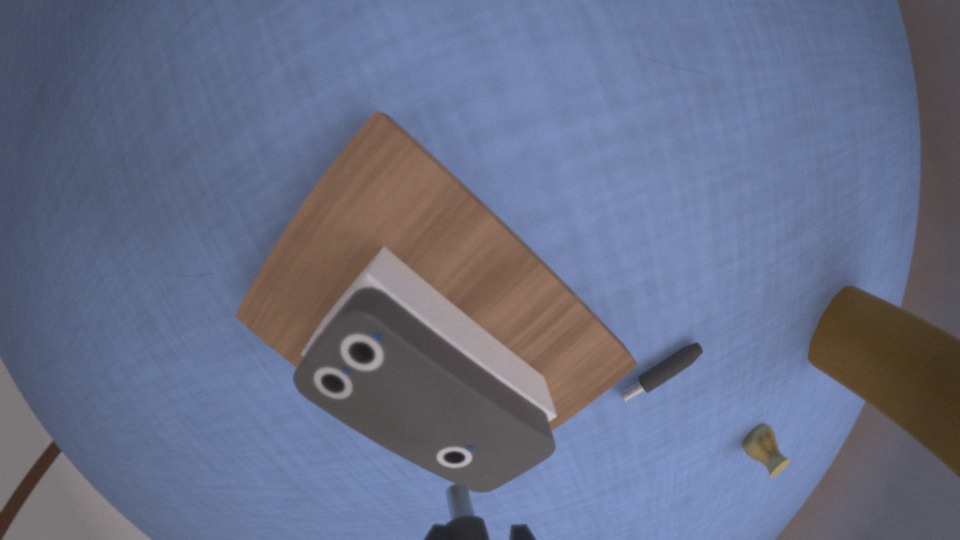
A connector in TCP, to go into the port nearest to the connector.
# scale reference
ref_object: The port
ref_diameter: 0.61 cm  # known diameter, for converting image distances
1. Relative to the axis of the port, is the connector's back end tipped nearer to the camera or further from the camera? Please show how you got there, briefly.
If it were straight, the connector would be seen about 58° from end-on
It's seen about 54° from end-on
Its back end leans 58 - 54 = 4° nearer to the camera, so its tip points further from the camera
Answer: Nearer
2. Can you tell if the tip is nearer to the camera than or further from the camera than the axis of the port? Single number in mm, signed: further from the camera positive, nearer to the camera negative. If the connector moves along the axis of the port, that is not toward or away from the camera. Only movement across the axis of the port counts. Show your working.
Tip at [456, 488], port at [454, 457]
Gap along the axis ≈ 11.6 mm
Pushed straight in, it lands at [455, 452]
Its miss has a component of 5.4 px nearer to the camera
Scale that way ≈ 2.21 px/mm
Offset = 5.4 / 2.21 = 2.4 mm
Answer: -2.4
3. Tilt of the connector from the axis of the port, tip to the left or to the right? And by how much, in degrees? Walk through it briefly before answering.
Tip at [456, 488]
10 mm back along its center line: [464, 522]
If it were straight, that would be at [456, 523]
The difference has a component of 7.1 px to the right
At about 4.59 px/mm, that's 7.1 / 4.59 = 1.5 mm
Its back end leans asin(1.5 / 10) = 9° that way, so its tip points to the left
Answer: Left, 9°
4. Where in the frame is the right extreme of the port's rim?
[465, 457]
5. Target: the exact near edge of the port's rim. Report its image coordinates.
[454, 450]
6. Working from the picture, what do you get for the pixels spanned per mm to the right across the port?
3.8
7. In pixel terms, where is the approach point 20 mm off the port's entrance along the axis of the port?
[455, 522]
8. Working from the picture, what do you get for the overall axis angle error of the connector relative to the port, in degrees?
10°
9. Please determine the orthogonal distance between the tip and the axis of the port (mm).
2.5 mm
